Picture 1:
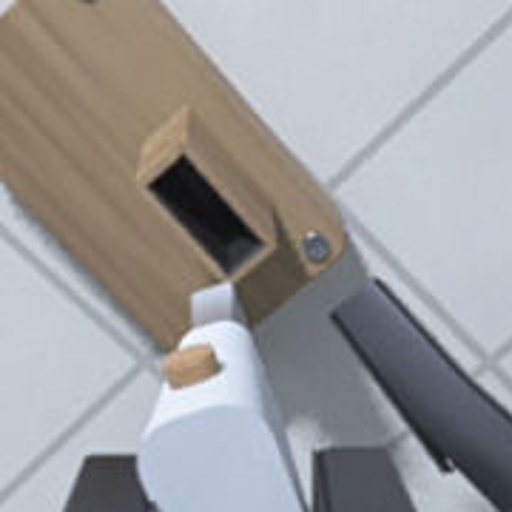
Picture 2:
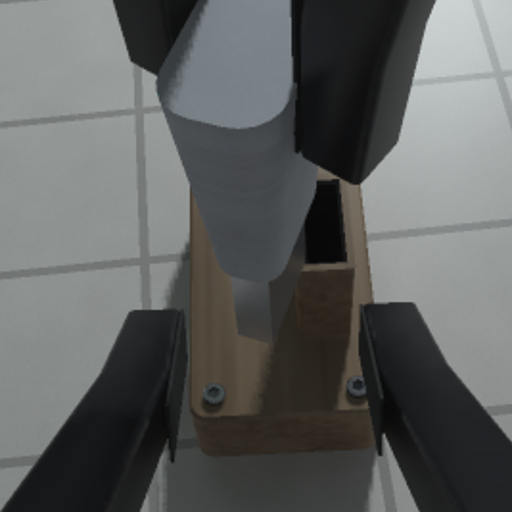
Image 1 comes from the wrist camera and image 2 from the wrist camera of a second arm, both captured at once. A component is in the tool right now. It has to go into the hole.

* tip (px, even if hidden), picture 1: (230, 335)
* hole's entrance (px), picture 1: (206, 216)
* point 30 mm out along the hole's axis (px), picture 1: (205, 274)
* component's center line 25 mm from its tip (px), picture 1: (232, 394)
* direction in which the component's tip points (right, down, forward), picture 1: [-0.01, -0.45, 0.89]
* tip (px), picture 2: (272, 300)
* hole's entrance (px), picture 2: (322, 220)
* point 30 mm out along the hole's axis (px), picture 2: (323, 117)
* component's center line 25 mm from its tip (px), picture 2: (267, 222)
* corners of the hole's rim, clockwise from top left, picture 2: (301, 183), (336, 182), (343, 259), (307, 261)
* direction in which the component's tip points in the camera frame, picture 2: [0.04, 0.51, 0.86]
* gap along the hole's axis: 0.4 mm
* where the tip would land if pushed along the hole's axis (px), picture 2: (272, 301)
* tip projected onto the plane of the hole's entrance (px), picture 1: (230, 334)
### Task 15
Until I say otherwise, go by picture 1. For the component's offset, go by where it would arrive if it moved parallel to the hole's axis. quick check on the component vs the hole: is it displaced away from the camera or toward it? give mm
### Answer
away from the camera, 20.9 mm
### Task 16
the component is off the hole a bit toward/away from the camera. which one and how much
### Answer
away, 20.9 mm
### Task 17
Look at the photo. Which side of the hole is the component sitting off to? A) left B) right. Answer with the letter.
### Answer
B
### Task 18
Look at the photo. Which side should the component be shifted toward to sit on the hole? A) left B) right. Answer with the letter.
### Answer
A
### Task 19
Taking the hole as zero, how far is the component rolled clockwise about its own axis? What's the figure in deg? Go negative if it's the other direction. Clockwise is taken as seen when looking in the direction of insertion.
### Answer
21.5
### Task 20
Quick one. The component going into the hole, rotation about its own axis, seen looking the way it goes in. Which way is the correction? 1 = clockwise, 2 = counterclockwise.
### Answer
2
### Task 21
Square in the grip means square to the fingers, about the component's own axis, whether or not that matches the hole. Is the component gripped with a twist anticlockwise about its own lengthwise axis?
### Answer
yes
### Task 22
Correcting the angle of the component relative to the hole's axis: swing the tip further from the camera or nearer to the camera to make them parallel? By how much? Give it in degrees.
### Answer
0.1° further
